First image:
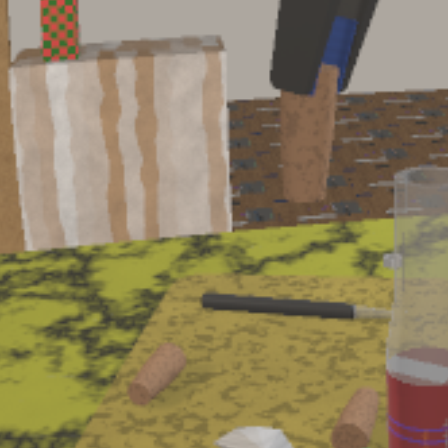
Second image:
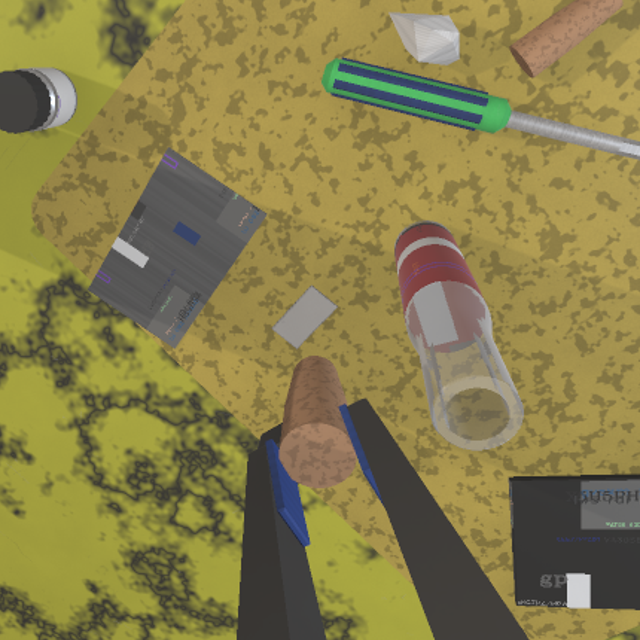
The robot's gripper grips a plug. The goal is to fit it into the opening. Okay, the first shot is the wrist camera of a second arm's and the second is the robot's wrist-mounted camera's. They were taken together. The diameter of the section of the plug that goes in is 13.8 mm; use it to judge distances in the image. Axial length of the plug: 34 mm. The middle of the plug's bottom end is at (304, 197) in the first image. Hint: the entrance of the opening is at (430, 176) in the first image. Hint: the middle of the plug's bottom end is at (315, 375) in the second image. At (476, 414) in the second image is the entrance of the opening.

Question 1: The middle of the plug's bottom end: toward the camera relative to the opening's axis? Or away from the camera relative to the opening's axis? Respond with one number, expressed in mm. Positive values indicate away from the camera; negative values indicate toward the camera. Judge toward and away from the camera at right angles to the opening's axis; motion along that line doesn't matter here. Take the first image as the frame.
-18.0
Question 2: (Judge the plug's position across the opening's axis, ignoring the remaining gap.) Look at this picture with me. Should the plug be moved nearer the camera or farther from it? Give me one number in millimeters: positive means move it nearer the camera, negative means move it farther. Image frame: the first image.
-18.0 mm
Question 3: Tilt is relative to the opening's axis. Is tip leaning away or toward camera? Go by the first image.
toward
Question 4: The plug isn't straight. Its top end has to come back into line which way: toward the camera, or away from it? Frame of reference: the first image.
toward
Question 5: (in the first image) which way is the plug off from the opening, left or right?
left
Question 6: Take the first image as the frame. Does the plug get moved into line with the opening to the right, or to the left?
right
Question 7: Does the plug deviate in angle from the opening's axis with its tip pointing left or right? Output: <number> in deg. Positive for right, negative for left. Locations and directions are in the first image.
-3
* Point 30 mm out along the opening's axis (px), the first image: (433, 69)
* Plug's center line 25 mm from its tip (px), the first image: (307, 100)
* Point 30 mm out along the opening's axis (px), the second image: (503, 500)
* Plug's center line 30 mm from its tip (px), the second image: (317, 445)
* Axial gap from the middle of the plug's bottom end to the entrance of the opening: 0.6 mm
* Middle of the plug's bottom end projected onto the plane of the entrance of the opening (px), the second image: (315, 374)
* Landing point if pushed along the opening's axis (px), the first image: (304, 199)
